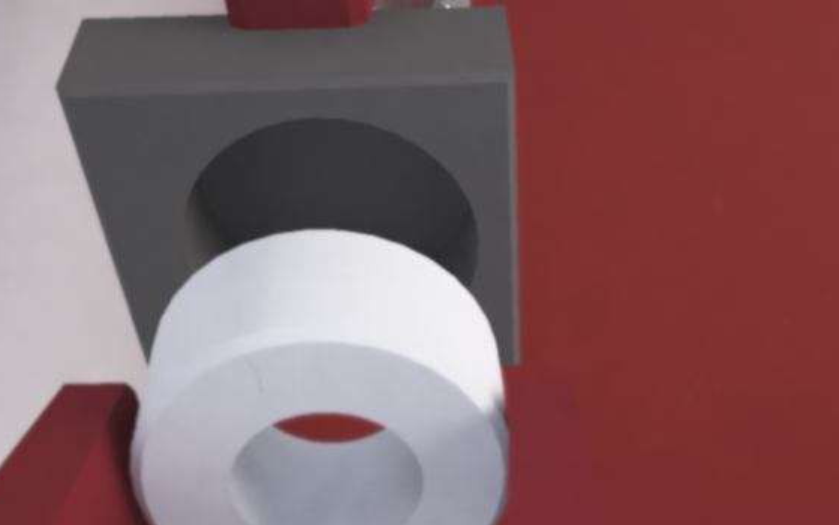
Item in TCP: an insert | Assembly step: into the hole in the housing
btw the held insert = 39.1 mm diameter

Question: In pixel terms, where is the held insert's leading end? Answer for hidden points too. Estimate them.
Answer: x=330, y=378

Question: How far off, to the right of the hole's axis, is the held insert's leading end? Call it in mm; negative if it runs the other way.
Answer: 0.5

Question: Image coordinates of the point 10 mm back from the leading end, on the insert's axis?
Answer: x=329, y=434

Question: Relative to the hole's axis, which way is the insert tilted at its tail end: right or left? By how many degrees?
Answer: 1° right

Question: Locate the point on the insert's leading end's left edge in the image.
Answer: x=152, y=368

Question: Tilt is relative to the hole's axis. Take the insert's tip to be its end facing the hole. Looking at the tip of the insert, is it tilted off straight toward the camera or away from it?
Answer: Away

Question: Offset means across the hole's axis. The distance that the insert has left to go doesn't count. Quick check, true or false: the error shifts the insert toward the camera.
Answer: True

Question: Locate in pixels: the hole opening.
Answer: x=334, y=248

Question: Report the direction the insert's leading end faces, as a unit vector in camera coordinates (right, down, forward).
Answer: [-0.14, -0.65, 0.75]

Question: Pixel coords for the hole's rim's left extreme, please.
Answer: x=182, y=234
